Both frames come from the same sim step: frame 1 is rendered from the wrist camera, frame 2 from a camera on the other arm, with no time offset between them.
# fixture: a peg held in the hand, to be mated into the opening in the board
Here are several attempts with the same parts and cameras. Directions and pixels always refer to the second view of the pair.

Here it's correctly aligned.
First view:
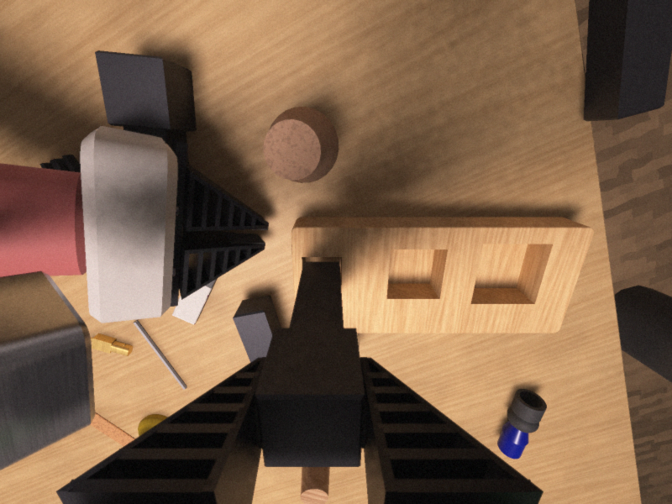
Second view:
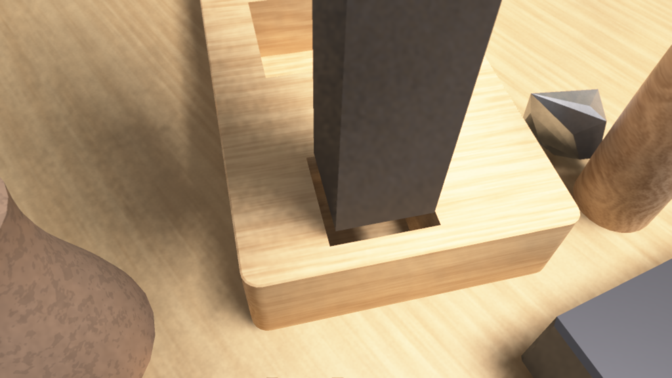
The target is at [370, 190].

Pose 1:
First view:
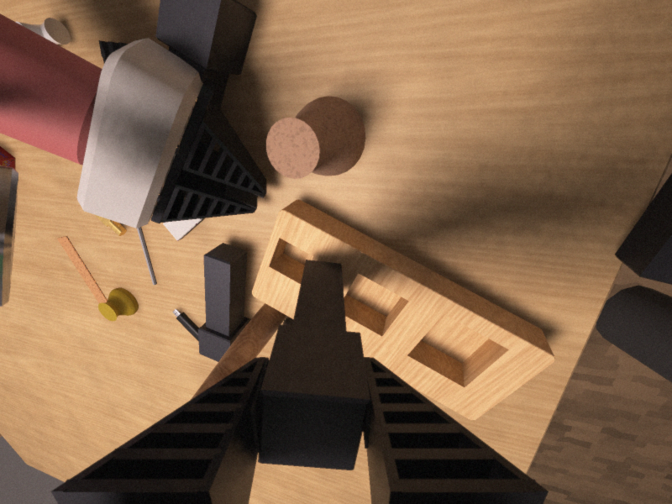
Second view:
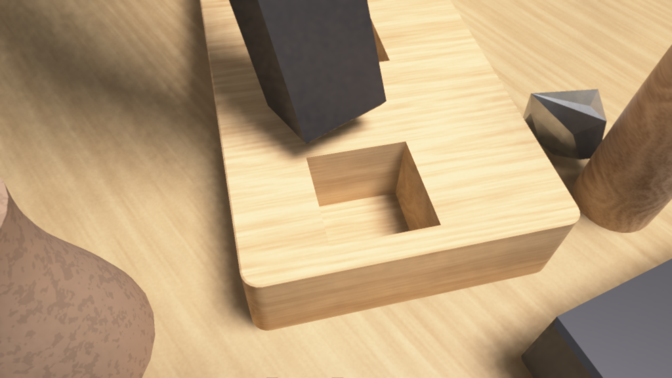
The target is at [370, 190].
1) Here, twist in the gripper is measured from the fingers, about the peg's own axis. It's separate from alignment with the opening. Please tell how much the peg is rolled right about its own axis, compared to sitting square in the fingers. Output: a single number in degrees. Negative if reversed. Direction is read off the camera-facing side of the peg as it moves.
-7

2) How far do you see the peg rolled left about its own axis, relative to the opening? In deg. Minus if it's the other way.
-17
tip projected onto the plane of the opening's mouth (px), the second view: [325, 120]
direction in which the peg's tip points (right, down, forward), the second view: [0.22, 0.72, 0.66]
